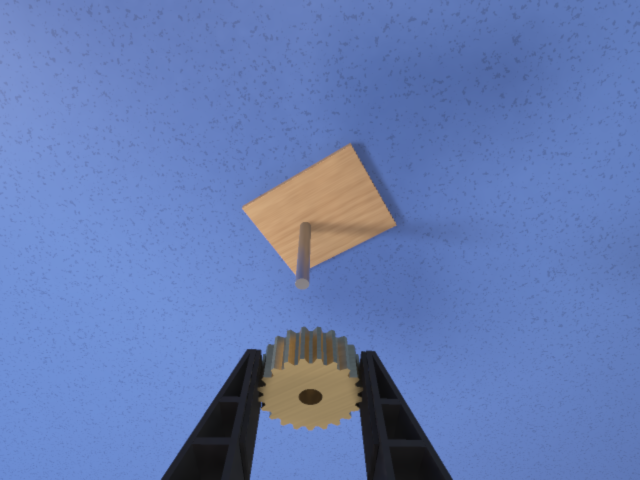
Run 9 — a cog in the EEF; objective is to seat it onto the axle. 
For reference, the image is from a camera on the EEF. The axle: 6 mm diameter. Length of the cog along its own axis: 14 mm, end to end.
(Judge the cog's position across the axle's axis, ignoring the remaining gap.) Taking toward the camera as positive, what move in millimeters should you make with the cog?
6 mm
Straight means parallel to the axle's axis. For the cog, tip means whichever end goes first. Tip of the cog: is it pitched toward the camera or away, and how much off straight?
Away, 3°
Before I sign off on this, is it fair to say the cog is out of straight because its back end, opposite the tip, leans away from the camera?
No
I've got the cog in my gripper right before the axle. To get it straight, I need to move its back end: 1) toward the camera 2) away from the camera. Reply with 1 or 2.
2
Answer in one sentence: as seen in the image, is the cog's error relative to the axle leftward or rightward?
Its error is rightward.
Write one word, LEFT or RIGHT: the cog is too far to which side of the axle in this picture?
RIGHT
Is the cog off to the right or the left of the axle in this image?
The right
